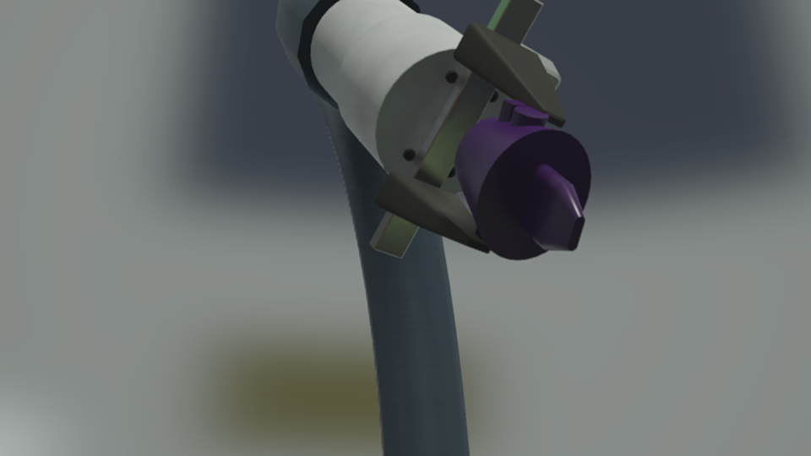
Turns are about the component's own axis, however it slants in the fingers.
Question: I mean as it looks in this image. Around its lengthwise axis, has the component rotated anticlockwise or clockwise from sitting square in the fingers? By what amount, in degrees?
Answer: 18° anticlockwise
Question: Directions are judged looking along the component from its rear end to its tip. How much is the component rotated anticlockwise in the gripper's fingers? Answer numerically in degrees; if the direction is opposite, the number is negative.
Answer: -18
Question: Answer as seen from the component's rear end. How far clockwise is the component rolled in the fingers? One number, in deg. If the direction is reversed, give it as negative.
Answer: 18
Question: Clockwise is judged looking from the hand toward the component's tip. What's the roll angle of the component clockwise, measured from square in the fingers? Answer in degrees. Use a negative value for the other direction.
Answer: 18
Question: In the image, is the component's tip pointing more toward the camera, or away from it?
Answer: toward
